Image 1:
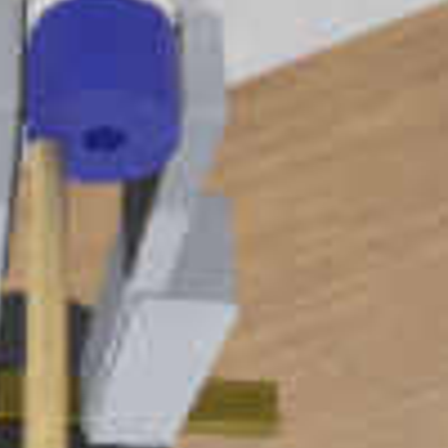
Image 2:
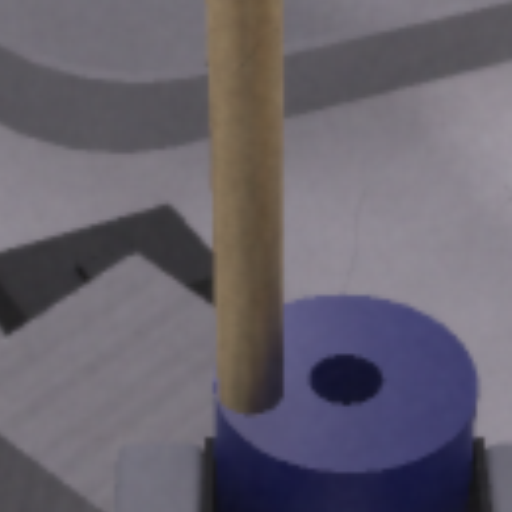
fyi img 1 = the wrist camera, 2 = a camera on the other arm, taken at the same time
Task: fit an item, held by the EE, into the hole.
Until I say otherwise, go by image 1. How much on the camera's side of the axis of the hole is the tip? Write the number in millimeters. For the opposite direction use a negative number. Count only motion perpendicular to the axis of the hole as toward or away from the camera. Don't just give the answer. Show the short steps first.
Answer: Image 1: tip at (47, 148), hole at (103, 140)
Image 2: tip at (251, 396), hole at (345, 379)
Let g be the gap along the axis, d the offset away from image 1's camera, and s the offset to the right in image 1
s ≈ -6.3 mm
In image 1 it looks 0.6 mm out along the axis: 0.8 g + 0.6 d + 0.02 s = 0.6
In image 2 it looks -1.3 mm out along the axis: 0.74 g - 0.66 d + 0.12 s = -1.3
Solving: g = 0.2 mm, d = 1.0 mm
Answer: -1.0

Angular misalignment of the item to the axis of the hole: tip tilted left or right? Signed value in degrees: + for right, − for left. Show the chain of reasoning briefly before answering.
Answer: Tip at (47, 148)
30 mm back along its center line: (45, 391)
If it were straight, that would be at (48, 392)
The difference has a component of 2.0 px left
At about 9.76 px/mm, that's 2.0 / 9.76 = 0.2 mm
Its back end leans asin(0.2 / 30) = 0° that way
Answer: 0

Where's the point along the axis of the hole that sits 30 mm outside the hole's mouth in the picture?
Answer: (109, 386)

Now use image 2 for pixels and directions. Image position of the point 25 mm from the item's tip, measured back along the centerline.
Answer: (245, 62)

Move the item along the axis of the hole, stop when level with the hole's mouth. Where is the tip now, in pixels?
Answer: (251, 398)

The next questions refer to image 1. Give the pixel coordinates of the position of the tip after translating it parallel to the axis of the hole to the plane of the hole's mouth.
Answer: (47, 146)

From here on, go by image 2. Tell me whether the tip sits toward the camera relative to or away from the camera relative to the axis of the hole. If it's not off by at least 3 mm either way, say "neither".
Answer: neither

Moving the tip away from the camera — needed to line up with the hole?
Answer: yes
